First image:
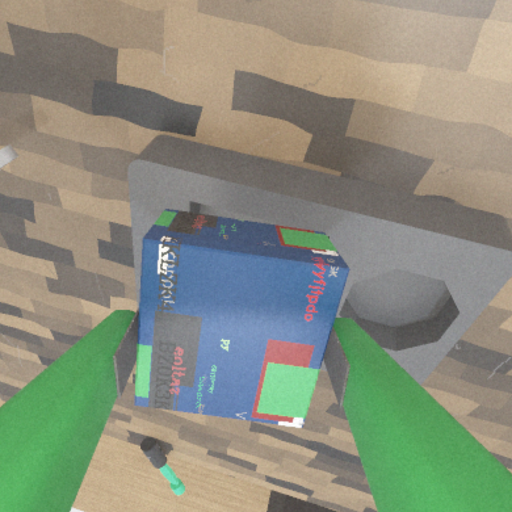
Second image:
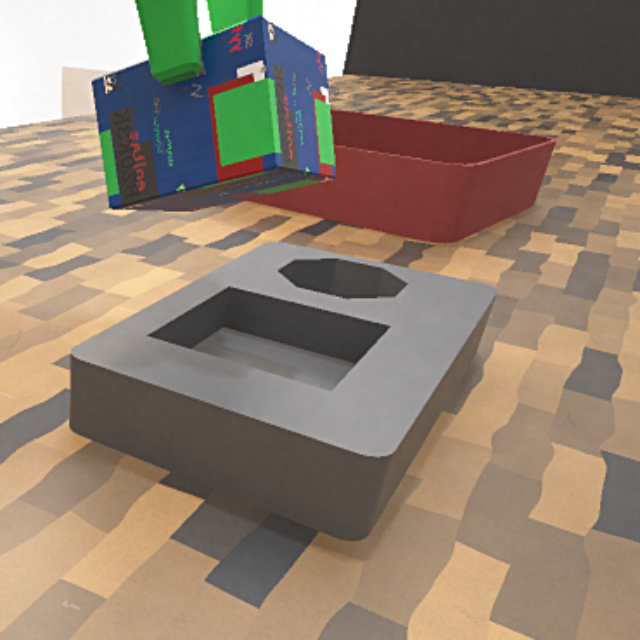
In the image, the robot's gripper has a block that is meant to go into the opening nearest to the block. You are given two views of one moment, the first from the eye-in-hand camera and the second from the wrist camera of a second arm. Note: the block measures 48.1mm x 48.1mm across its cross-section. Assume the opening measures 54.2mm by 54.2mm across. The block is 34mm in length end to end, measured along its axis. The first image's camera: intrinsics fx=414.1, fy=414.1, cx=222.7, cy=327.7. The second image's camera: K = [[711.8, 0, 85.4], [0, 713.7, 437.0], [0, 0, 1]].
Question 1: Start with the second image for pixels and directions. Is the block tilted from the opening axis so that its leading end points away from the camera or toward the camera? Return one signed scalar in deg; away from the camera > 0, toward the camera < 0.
-18

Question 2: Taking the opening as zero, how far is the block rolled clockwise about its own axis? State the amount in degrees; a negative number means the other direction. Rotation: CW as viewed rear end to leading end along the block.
-1

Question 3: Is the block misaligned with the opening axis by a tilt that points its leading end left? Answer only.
No

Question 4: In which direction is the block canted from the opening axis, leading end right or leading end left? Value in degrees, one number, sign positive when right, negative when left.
+15

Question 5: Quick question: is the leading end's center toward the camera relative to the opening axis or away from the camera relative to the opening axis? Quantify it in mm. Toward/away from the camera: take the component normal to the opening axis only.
8.3 mm away

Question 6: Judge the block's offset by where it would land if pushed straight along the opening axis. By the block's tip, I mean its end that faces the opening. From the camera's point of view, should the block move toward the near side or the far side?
Toward the near side.

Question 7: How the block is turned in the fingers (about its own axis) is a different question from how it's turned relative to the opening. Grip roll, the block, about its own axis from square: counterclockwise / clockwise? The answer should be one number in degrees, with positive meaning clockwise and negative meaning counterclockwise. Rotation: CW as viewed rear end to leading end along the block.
+7
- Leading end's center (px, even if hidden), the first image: (233, 293)
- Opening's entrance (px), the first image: (247, 273)
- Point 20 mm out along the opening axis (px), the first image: (235, 304)
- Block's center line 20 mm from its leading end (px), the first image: (232, 320)
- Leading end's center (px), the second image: (225, 193)
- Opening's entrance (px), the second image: (272, 330)
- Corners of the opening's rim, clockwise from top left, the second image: (146, 335), (229, 286), (391, 326), (331, 391)
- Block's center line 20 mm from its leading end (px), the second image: (217, 119)
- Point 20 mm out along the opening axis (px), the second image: (284, 264)
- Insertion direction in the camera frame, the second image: [-0.03, 0.85, 0.52]
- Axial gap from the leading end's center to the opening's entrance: 35.8 mm
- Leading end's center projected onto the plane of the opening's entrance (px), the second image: (210, 313)
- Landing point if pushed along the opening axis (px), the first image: (257, 232)
